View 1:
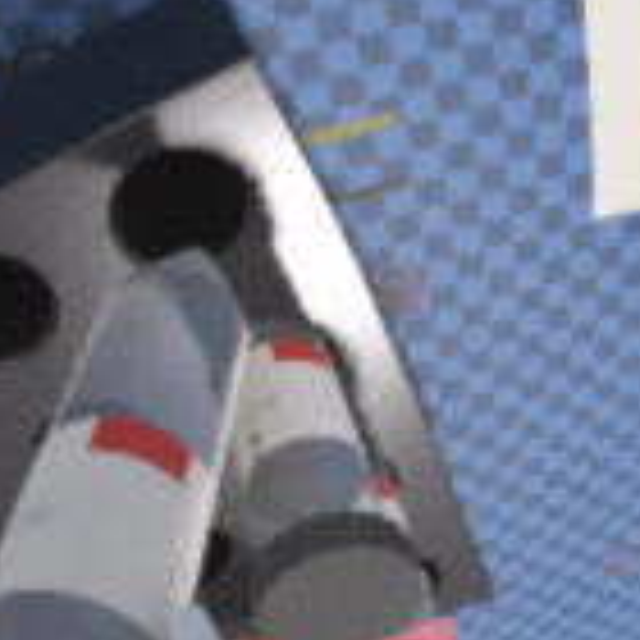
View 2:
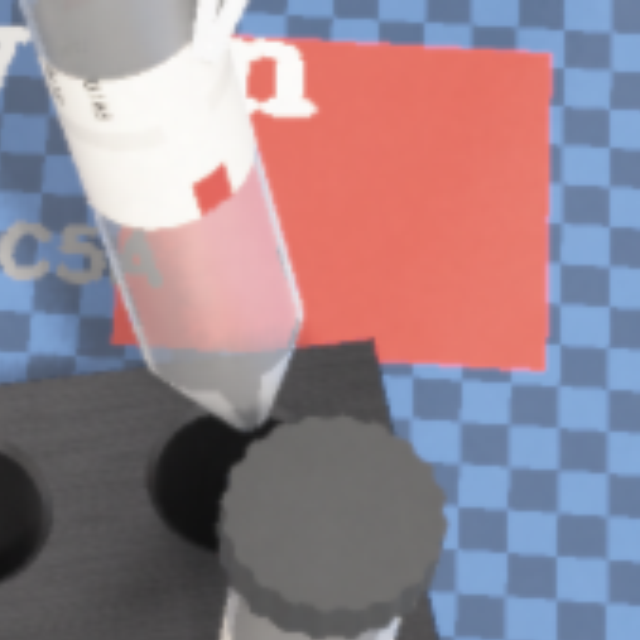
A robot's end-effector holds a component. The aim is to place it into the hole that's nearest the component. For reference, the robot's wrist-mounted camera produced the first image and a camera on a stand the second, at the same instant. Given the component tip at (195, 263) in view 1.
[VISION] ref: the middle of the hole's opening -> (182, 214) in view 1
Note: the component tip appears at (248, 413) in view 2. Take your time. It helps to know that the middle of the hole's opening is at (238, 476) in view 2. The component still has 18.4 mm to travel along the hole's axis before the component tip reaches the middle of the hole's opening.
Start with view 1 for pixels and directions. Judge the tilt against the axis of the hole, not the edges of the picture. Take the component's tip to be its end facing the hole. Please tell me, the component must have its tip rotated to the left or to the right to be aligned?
To the left.

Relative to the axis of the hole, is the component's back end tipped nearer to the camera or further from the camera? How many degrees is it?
Nearer, 5 degrees

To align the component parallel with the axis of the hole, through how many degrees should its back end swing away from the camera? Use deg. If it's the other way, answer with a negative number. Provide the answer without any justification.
5
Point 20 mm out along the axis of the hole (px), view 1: (197, 269)
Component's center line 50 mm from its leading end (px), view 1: (136, 448)
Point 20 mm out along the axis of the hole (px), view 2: (249, 409)
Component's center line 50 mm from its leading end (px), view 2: (180, 197)
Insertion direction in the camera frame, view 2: [0.05, 0.38, 0.92]
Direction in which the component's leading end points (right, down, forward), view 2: [0.31, 0.47, 0.83]
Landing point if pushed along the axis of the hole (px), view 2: (238, 475)
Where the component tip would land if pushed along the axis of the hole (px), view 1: (182, 213)
